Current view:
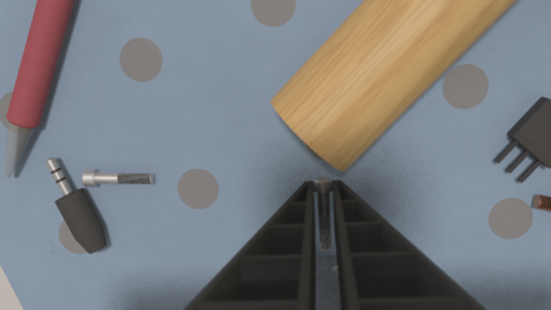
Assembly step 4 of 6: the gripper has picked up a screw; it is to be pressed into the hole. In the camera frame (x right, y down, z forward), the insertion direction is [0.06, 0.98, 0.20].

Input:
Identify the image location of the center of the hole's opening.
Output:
x=342, y=269

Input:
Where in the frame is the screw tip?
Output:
x=325, y=248

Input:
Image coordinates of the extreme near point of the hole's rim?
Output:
x=342, y=272

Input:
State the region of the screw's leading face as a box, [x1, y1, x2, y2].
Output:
[319, 246, 331, 250]

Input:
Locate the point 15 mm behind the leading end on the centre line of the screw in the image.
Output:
x=323, y=204

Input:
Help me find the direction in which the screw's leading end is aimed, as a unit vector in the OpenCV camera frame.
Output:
[0.06, 0.98, 0.20]

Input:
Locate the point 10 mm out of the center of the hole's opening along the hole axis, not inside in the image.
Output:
x=340, y=240

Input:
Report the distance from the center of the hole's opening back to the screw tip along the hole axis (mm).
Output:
6.2

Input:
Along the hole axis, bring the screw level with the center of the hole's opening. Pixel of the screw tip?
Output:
x=326, y=265

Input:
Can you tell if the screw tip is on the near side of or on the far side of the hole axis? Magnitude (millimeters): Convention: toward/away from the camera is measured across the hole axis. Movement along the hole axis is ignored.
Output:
3.0 mm to the far side

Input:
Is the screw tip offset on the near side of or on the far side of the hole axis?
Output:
far side
